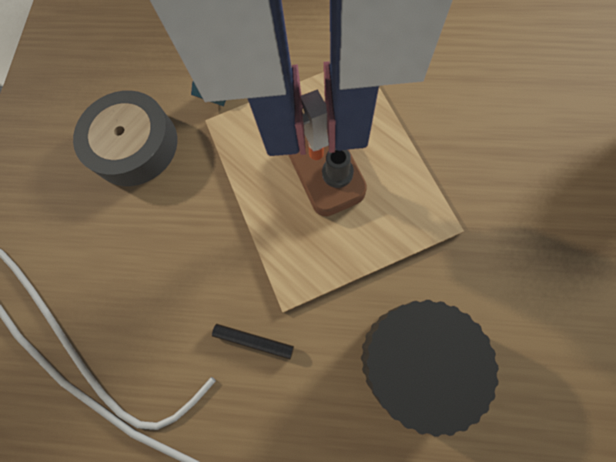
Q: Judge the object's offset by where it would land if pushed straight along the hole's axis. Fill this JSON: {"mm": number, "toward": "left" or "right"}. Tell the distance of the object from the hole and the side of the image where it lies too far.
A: {"mm": 9.5, "toward": "left"}

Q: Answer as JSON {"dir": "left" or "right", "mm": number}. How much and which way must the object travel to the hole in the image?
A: {"dir": "right", "mm": 9.5}

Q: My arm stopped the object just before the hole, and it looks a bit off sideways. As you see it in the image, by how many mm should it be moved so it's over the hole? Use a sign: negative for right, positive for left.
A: -9.5 mm

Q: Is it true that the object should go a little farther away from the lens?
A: No

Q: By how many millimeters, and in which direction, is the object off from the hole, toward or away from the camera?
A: 1.1 mm away from the camera

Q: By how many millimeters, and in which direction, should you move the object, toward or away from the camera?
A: 1.1 mm toward the camera

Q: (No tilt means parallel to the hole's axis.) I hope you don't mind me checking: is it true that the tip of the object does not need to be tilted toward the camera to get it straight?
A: Yes

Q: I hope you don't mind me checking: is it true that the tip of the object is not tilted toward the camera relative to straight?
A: No

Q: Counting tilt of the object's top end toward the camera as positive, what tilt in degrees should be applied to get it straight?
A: 3.7°
